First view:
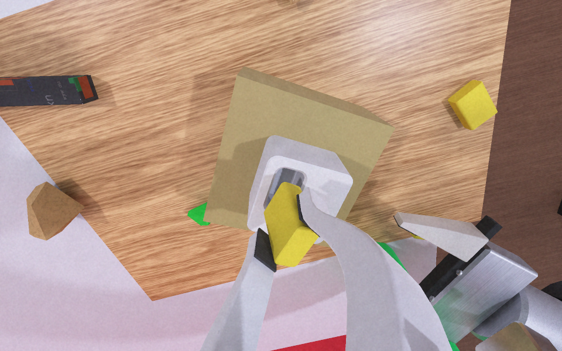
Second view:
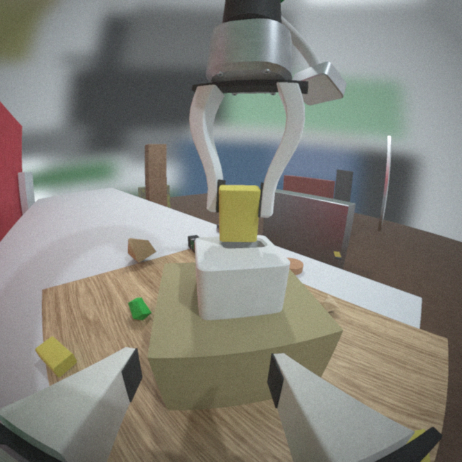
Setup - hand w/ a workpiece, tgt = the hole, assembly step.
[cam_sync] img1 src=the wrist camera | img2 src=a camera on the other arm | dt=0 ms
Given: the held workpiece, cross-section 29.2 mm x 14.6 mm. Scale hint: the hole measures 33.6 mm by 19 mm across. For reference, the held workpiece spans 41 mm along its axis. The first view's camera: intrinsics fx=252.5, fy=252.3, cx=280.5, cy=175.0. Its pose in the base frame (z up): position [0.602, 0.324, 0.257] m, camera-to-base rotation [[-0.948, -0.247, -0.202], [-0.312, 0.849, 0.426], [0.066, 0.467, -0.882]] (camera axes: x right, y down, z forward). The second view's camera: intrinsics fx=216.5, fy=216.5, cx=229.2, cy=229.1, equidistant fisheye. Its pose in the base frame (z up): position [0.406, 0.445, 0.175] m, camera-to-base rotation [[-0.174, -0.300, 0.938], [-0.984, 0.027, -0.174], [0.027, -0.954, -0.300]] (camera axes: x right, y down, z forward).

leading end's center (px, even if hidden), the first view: (281, 200)
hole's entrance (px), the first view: (284, 192)
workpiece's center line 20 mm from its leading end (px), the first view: (288, 221)
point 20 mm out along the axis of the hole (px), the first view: (287, 210)
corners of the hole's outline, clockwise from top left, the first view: (279, 167), (307, 174), (290, 215), (264, 209)
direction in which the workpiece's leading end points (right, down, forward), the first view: [-0.20, -0.54, 0.82]
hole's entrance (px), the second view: (243, 242)
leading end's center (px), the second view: (237, 237)
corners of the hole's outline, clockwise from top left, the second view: (220, 239), (259, 237), (267, 246), (224, 248)
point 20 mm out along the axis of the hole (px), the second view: (244, 218)
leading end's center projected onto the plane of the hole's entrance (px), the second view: (237, 242)
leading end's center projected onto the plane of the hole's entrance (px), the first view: (281, 197)
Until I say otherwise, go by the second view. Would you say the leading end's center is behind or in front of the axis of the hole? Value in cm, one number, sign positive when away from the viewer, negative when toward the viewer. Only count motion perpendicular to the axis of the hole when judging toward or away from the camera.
0.0
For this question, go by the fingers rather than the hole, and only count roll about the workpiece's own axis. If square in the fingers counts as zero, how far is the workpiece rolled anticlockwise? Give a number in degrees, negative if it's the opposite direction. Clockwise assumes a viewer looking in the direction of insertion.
+17.2
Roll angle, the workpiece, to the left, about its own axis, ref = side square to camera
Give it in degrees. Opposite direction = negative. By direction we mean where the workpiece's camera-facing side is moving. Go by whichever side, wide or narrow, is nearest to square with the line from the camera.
-2.9
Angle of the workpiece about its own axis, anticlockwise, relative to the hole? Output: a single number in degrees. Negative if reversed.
-9.8
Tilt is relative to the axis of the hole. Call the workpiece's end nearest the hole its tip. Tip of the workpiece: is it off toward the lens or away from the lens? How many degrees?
Away from the lens, 9.3°
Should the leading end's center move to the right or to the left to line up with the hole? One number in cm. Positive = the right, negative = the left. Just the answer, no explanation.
+0.4
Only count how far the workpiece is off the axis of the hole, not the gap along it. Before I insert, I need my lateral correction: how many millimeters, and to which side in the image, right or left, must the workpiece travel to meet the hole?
4 mm, right
